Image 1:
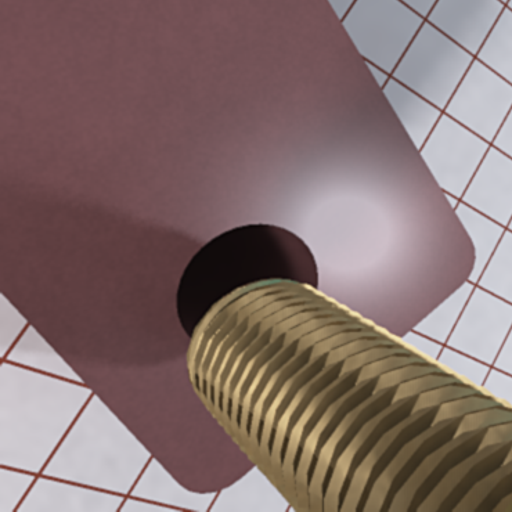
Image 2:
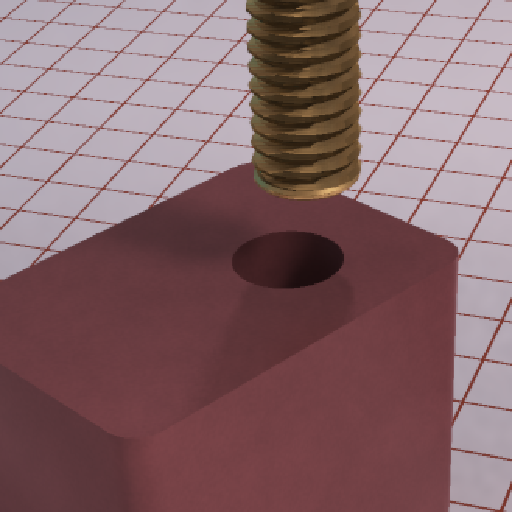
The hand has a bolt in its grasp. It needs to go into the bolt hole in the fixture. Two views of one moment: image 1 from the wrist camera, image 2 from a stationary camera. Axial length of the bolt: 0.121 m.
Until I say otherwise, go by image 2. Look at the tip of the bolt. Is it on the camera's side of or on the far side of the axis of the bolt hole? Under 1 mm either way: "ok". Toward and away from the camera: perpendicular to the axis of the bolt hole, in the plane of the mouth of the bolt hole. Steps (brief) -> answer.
Image 2: tip at (306, 176), bolt hole at (287, 259)
Image 1: tip at (262, 345), bolt hole at (251, 289)
Let g be the gap along the axis, d the offset away from image 2's camera, and s the offset to the right in image 2
s ≈ 4.0 mm
In image 2 it looks 14.6 mm out along the axis: 0.86 g + 0.51 d = 14.6
In image 1 it looks 6.2 mm out along the axis: 0.37 g + 0.8 d + 0.47 s = 6.2
Solving: g = 19.0 mm, d = -3.4 mm
=> Camera's side
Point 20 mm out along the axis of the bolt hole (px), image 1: (295, 319)
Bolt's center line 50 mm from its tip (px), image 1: (432, 484)
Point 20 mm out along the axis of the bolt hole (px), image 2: (284, 163)
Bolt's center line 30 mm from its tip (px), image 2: (303, 17)
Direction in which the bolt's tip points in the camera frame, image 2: [0.07, 0.79, 0.60]
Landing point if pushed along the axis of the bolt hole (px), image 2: (309, 267)
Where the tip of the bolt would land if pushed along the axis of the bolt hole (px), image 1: (223, 314)

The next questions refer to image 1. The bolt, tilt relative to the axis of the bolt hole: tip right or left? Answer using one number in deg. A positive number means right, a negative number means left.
0

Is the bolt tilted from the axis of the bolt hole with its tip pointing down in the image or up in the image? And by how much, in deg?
0°
